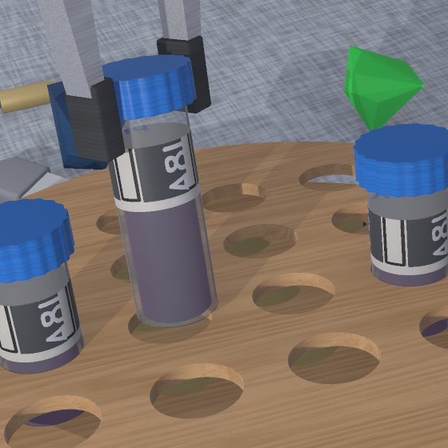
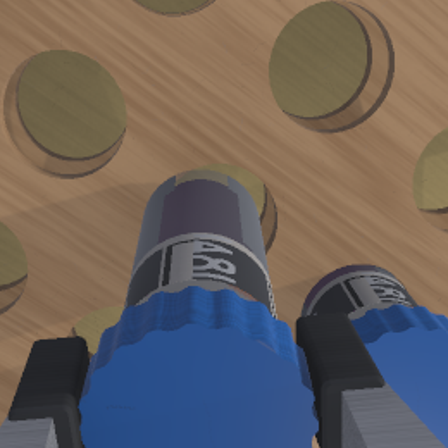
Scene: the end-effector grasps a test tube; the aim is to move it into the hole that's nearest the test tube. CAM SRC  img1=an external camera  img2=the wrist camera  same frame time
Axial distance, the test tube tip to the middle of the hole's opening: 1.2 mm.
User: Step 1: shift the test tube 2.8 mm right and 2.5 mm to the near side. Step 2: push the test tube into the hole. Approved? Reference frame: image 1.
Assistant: No. That move goes the wrong way. Swing the test tube's tail end 6 degrees to the near side, pivoting on its tip. Shift the test tube 2.8 mm left and 2.5 mm to the near side. Then slide it straight in.

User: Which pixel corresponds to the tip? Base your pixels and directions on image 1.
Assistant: (178, 311)

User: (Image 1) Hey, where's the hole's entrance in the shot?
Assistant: (170, 320)

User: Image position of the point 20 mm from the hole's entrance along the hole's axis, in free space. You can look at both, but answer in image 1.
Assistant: (160, 260)

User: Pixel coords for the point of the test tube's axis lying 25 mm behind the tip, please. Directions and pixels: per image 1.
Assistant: (164, 233)

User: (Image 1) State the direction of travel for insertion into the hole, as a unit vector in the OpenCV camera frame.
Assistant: [0.11, 0.89, 0.44]

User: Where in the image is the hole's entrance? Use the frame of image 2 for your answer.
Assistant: (218, 222)

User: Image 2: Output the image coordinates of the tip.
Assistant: (201, 224)

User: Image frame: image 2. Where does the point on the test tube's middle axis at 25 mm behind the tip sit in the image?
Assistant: (200, 273)

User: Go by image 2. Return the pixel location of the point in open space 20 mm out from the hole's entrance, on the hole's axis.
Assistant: (225, 251)

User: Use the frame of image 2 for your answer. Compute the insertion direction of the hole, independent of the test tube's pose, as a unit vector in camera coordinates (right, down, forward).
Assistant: [-0.05, -0.39, 0.92]

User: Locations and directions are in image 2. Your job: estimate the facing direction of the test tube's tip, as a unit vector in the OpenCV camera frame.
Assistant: [0.00, -0.46, 0.89]

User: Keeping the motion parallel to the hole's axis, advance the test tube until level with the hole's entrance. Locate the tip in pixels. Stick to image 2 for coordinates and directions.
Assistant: (200, 223)

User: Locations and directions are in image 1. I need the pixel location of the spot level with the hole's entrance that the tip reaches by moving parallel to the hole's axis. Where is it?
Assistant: (178, 314)
